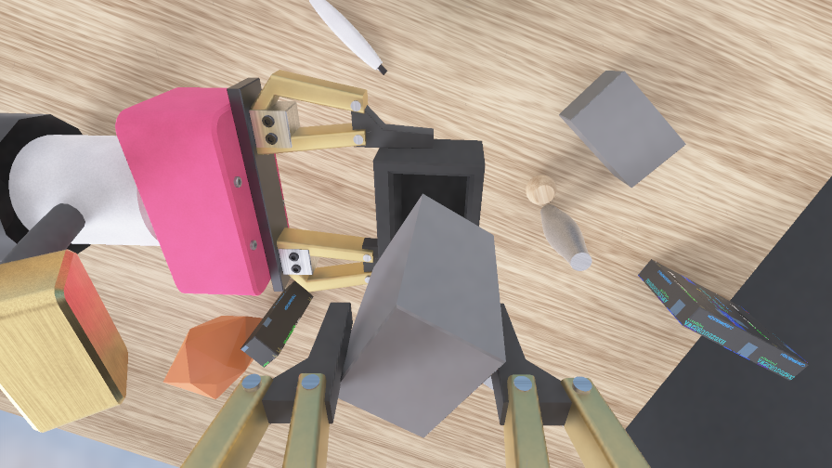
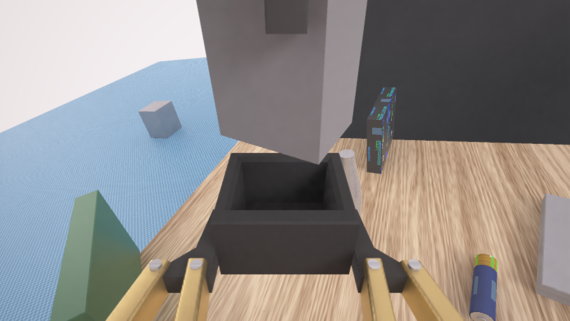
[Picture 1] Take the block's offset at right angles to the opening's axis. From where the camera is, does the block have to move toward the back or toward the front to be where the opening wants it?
front
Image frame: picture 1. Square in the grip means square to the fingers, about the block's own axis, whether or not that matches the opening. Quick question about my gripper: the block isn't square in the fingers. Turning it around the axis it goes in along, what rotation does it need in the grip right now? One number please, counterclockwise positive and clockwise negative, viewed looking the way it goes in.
30°
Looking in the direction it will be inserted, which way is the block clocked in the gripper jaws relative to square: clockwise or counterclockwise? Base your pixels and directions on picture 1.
Clockwise
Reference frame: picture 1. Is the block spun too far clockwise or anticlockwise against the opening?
clockwise
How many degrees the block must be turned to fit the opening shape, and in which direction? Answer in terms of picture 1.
30° counterclockwise
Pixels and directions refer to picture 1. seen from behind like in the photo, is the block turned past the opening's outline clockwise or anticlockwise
clockwise
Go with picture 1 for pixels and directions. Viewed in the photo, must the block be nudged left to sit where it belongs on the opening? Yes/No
Yes
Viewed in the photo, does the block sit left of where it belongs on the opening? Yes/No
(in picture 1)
No
